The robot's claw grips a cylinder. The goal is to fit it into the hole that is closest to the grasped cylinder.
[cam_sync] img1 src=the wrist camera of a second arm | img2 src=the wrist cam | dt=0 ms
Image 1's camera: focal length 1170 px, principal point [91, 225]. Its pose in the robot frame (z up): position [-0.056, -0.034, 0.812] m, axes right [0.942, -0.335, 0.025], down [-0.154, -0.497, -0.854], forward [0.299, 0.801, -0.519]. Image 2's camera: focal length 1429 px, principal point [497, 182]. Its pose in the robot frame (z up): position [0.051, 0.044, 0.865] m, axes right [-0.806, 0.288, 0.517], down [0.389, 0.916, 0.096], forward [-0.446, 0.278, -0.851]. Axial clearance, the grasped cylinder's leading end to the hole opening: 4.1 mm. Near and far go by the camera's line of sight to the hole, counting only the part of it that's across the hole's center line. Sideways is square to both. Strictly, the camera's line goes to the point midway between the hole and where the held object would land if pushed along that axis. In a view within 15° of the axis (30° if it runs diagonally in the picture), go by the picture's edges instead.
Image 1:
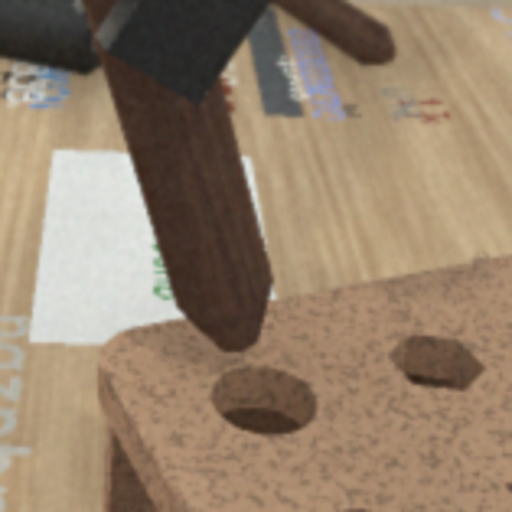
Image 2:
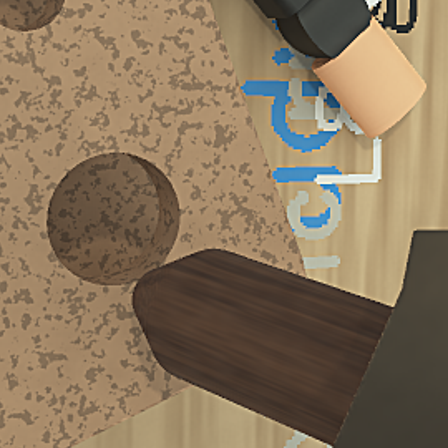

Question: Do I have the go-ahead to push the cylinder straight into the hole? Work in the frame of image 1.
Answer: Not yet. Tilt the cylinder's rear end 19° to the right and 3° nearer to the camera, pivoting on its tip. Shift the cylinder 4.7 mm to the right and 7.7 mm nearer to the camera. Then push it straight in.
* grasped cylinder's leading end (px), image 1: [238, 340]
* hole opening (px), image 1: [264, 399]
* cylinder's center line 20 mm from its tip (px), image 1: [204, 223]
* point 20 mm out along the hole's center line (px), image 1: [279, 284]
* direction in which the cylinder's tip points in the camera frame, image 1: [0.29, 0.87, 0.39]
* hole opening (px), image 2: [115, 219]
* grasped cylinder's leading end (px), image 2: [155, 295]
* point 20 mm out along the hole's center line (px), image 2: [171, 242]
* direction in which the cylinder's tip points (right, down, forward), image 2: [-0.76, -0.19, 0.63]
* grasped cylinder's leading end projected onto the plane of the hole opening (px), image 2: [144, 289]
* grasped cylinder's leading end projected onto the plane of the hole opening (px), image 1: [236, 362]
